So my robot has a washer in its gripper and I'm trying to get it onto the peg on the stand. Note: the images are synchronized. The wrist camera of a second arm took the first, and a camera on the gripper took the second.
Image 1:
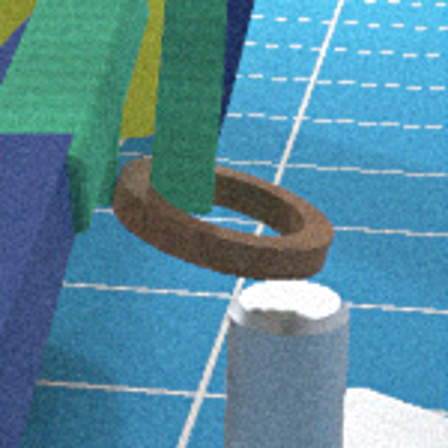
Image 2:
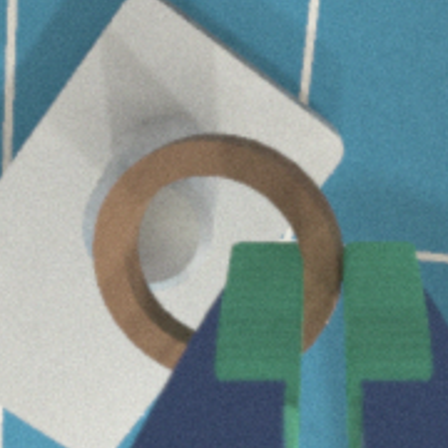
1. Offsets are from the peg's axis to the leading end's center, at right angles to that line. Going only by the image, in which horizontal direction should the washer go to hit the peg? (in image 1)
Rightward
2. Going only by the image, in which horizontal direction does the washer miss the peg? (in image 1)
Leftward
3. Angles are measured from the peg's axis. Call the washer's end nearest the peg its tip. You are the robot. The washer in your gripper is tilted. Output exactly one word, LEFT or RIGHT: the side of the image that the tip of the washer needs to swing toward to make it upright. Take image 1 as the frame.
RIGHT
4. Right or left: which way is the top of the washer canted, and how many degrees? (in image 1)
Right, 15 degrees
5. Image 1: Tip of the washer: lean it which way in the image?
Right
